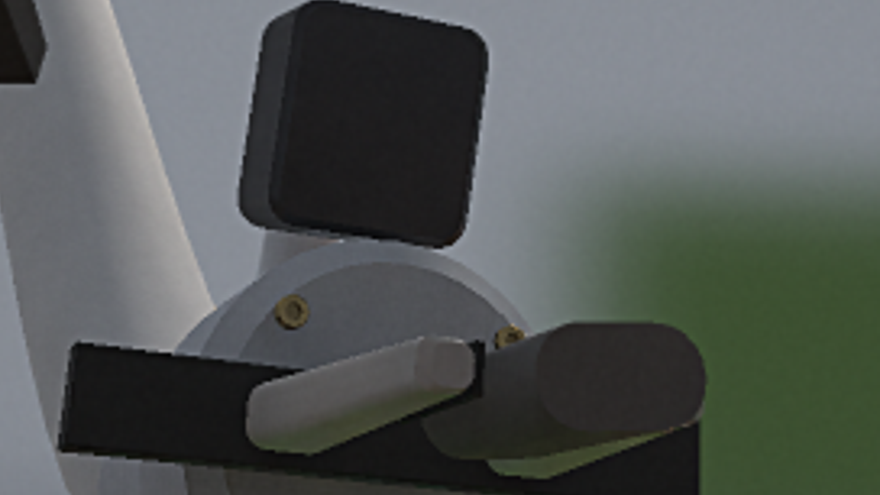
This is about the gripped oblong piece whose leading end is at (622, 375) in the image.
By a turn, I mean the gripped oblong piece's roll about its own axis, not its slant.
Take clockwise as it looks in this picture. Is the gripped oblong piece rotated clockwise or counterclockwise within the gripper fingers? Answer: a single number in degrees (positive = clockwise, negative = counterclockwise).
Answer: -6
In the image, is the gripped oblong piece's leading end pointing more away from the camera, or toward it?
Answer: Toward
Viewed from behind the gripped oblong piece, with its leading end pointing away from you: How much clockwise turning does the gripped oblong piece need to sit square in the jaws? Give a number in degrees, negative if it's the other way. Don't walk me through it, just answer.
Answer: -6
